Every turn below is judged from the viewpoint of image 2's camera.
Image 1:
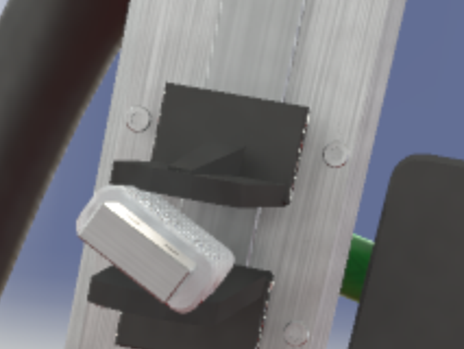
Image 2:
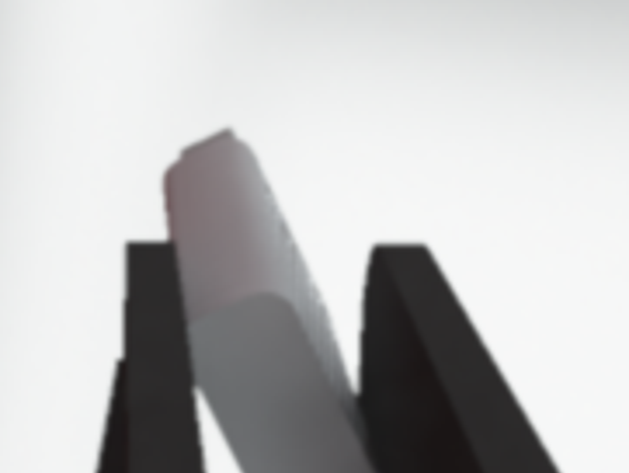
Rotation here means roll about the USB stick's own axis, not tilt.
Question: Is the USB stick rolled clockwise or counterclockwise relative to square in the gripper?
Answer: counterclockwise
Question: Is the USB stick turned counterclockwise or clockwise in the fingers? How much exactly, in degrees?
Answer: 26 deg counterclockwise
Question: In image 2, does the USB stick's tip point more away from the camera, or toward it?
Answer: away
